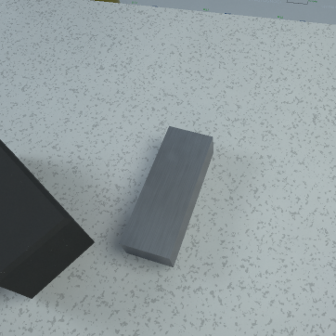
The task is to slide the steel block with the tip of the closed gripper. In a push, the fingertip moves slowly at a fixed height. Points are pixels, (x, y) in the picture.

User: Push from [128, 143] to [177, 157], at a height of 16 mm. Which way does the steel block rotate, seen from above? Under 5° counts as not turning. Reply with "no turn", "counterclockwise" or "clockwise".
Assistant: clockwise

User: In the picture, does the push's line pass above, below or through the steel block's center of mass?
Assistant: Above it

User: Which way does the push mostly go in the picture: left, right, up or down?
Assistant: right
